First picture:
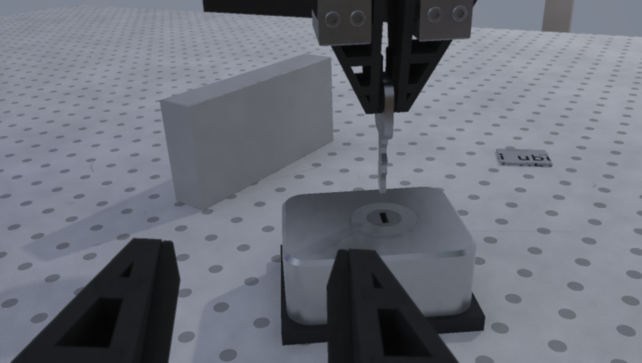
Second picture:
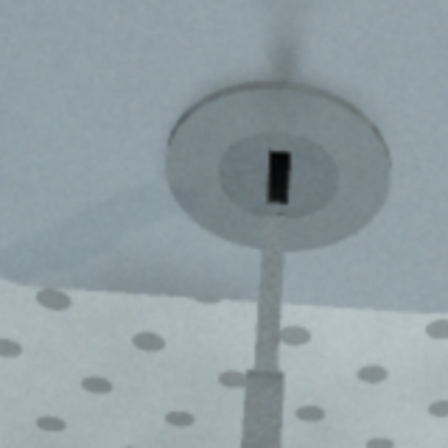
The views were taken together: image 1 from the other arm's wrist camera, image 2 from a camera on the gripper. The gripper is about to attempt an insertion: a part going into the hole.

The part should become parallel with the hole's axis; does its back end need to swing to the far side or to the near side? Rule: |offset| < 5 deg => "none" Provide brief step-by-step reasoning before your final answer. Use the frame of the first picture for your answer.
If it were straight, the part would be seen about 64° from end-on
It's seen about 64° from end-on
Its back end leans 64 - 64 = 0°
=> none
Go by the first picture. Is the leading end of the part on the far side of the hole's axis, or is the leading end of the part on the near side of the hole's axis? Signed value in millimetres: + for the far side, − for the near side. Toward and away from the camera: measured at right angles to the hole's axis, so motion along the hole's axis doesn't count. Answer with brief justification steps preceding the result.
The first picture: leading end at (382, 191), hole at (383, 217)
The second picture: leading end at (275, 220), hole at (278, 177)
Let g be the gap along the axis, d the offset away from the first picture's camera, and s the offset to the right in the first picture
s ≈ -0.8 mm
In the first picture it looks 10.6 mm out along the axis: 0.88 g + 0.48 d = 10.6
In the second picture it looks 4.7 mm out along the axis: 0.71 g - 0.69 d + 0.13 s = 4.7
Solving: g = 10.1 mm, d = 3.5 mm
=> 3.5
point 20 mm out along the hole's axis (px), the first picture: (384, 173)
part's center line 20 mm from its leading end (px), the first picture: (383, 145)
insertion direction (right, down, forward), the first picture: [0.04, 0.90, 0.43]
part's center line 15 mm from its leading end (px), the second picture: (268, 329)
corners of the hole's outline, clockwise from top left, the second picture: (269, 150), (291, 151), (287, 204), (266, 202)
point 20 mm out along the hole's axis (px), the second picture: (270, 310)
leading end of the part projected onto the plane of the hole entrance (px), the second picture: (279, 155)
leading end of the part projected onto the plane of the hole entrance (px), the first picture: (382, 213)
